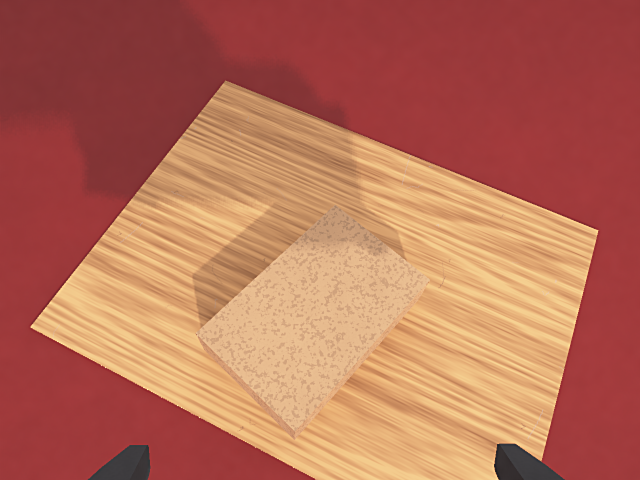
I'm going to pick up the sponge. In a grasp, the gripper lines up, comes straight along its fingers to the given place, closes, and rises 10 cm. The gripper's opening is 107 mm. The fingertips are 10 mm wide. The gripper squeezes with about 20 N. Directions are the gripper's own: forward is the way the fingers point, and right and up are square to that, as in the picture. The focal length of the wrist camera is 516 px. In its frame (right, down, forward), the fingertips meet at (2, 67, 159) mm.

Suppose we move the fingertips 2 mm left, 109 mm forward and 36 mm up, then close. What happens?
The fingers miss it, and close on air.

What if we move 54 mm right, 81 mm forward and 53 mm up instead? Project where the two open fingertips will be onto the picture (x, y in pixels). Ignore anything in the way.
(320, 222) and (563, 226)
